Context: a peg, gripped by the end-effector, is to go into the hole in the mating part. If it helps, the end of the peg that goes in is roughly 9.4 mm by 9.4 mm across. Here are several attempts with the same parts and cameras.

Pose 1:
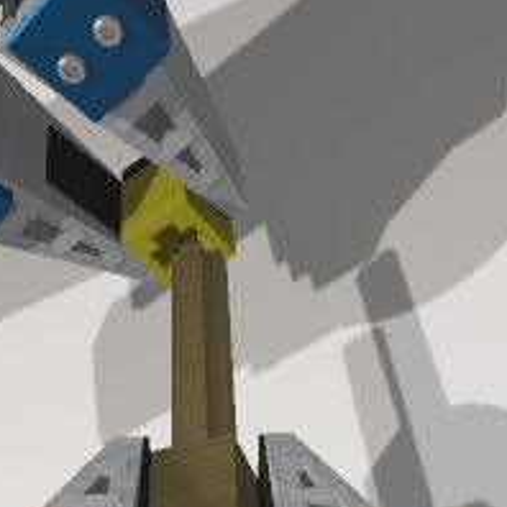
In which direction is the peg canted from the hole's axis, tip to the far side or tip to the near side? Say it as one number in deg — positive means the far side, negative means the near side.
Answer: -1
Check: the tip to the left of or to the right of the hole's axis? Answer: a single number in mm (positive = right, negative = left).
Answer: 3.5
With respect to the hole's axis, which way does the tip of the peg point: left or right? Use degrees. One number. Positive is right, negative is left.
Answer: 2
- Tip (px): (199, 260)

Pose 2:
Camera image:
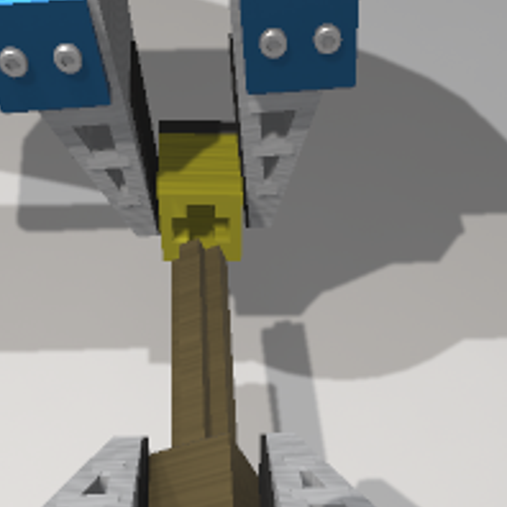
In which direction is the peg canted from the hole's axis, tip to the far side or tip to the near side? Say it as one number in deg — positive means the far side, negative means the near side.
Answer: 0
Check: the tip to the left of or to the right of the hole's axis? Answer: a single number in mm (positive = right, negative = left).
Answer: -0.6
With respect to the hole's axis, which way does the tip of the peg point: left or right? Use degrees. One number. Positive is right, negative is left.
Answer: 0
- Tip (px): (199, 258)

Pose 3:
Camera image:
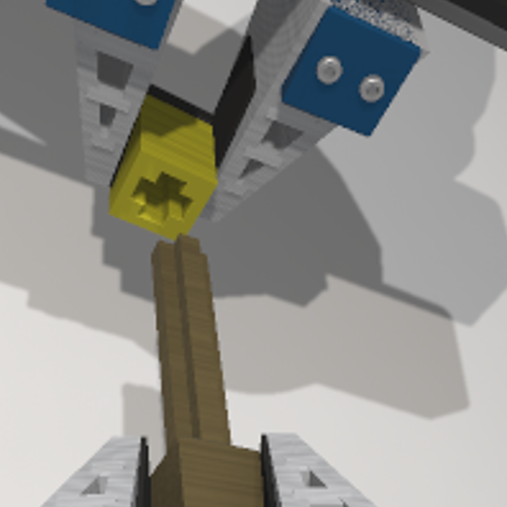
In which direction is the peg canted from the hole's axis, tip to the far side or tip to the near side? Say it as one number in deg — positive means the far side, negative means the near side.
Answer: -2
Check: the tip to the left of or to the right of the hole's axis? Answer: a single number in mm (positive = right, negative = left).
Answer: 2.8
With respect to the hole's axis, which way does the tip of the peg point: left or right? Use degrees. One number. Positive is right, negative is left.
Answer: -3
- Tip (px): (178, 252)

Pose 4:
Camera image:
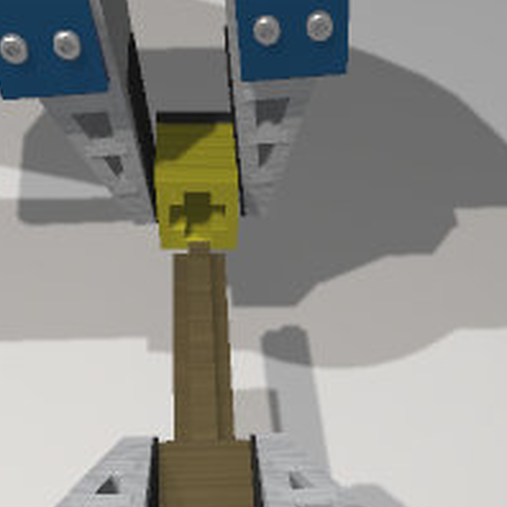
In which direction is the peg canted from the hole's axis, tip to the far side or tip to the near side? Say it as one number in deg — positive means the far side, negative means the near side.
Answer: 0
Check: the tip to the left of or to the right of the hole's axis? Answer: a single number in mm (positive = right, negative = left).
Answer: 0.0
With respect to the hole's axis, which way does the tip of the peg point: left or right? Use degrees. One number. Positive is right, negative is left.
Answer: 0
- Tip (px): (199, 260)

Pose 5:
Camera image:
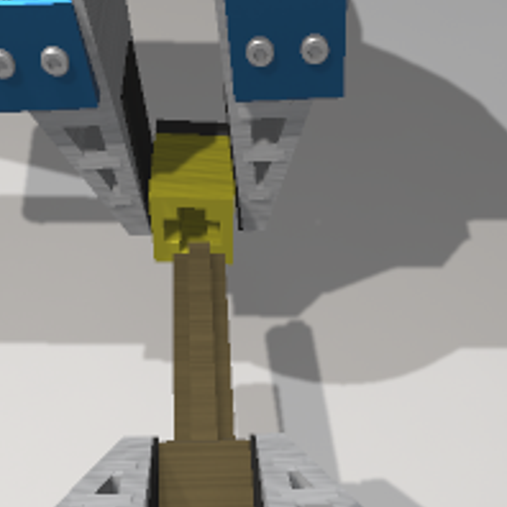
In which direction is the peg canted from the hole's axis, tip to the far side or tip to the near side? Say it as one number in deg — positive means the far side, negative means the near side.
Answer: 2
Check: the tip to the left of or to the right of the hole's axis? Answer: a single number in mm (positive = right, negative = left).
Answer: 1.5
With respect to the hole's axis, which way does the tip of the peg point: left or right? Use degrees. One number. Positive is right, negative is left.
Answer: -3
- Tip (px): (199, 260)

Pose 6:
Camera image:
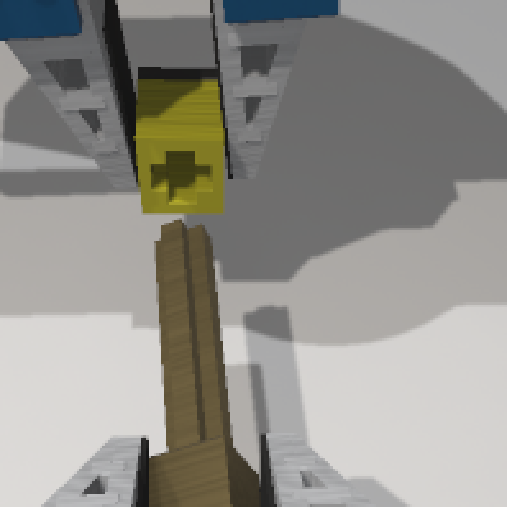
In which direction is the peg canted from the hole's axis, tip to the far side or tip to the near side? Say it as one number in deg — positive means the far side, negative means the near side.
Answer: -6
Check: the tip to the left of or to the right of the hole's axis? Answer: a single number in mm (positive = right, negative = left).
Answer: 0.1
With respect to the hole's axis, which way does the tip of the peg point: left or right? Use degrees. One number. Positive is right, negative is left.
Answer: -3
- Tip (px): (182, 237)

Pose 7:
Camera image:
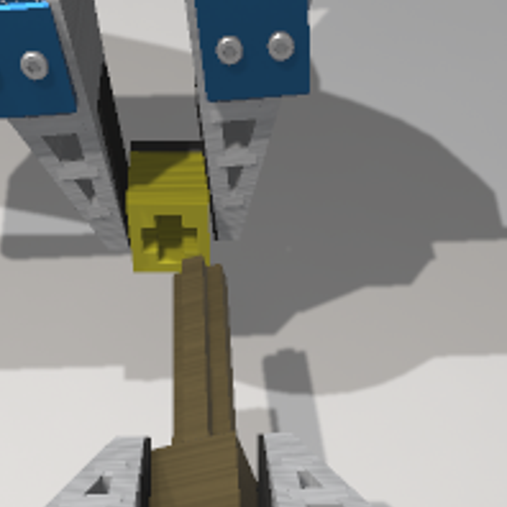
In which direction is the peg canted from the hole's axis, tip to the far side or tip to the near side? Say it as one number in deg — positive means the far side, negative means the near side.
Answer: 0
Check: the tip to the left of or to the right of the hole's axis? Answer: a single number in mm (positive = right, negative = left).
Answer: 5.6
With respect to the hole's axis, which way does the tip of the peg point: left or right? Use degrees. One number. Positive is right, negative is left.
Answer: 0
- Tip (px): (199, 275)

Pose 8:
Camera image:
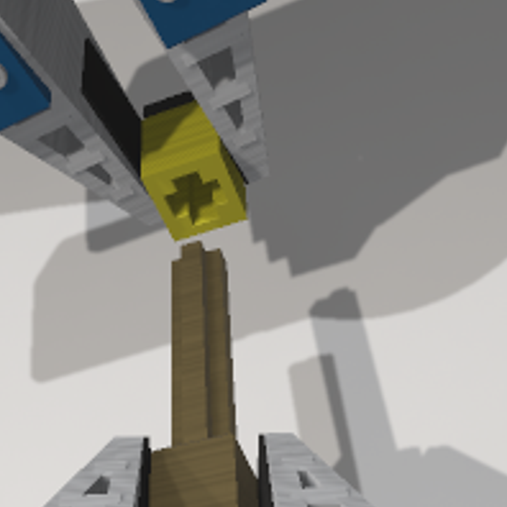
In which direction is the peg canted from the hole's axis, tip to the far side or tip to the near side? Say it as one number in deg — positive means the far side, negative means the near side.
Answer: 0
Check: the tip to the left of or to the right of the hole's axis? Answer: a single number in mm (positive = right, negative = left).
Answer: 0.3
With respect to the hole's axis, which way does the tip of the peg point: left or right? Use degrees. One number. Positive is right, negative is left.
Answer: 0
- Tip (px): (199, 260)
